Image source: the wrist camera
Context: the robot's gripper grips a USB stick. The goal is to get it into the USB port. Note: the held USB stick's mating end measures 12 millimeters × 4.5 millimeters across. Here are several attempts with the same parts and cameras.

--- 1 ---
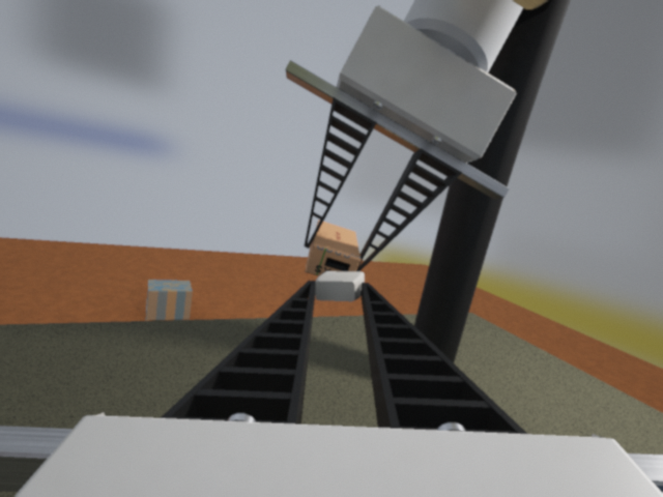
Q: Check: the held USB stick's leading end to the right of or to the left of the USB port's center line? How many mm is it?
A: 5.4 mm right
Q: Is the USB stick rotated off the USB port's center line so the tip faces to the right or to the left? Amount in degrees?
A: 12° right
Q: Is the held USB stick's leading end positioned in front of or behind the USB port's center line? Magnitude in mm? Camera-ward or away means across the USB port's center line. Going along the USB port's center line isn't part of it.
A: 0.5 mm behind
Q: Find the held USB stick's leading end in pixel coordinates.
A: (349, 276)

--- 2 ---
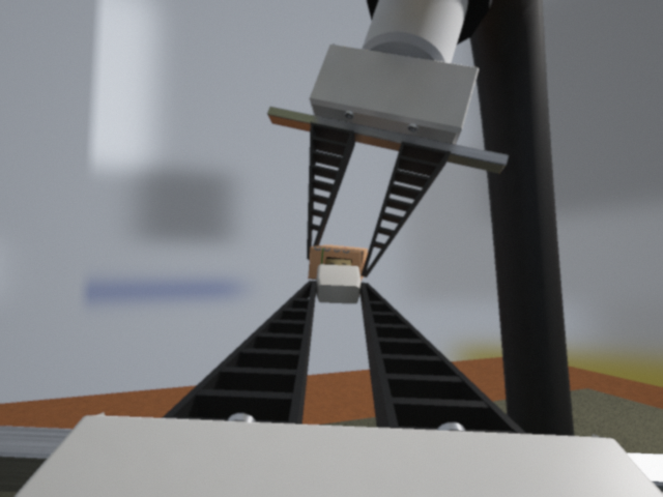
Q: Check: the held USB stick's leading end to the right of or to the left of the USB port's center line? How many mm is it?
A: 0.0 mm
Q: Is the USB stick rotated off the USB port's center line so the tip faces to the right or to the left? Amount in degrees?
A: 8° left
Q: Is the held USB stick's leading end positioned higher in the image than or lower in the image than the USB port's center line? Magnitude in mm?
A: 0.0 mm
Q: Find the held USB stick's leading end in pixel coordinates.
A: (337, 263)

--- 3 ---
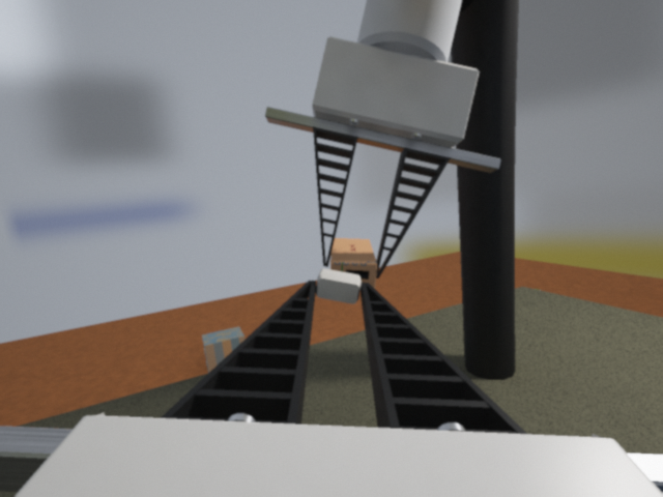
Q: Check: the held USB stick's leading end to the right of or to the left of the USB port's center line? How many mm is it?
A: 8.7 mm left
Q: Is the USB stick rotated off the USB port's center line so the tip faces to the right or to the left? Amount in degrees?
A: 1° right
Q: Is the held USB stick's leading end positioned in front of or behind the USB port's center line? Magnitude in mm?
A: 8.4 mm in front
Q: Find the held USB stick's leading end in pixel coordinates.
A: (339, 276)
